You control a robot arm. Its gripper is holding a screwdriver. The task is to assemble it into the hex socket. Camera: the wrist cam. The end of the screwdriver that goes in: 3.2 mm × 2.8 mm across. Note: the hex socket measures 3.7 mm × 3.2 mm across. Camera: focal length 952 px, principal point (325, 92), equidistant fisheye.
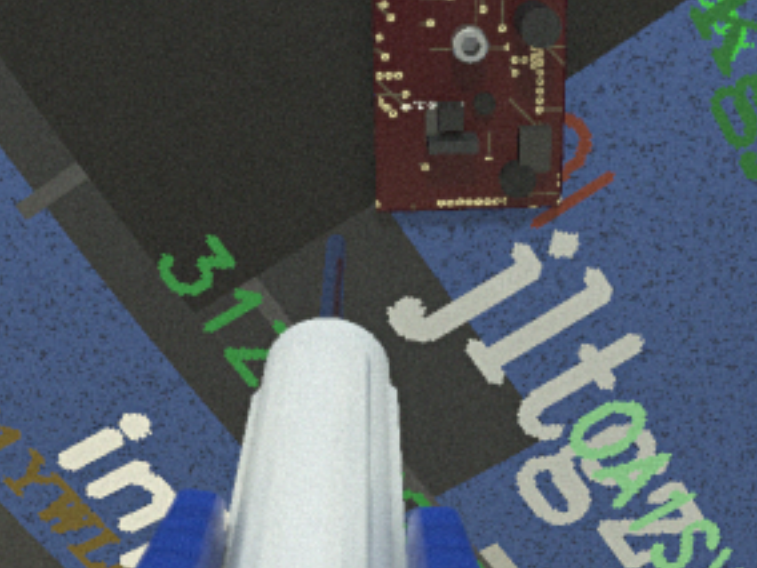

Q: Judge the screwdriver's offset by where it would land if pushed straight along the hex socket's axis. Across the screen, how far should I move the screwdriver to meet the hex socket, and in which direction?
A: 27.8 mm to the right

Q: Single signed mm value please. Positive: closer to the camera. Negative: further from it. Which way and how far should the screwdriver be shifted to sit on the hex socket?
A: 28.5

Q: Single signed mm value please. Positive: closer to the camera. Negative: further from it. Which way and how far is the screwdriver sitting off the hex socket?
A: -28.5
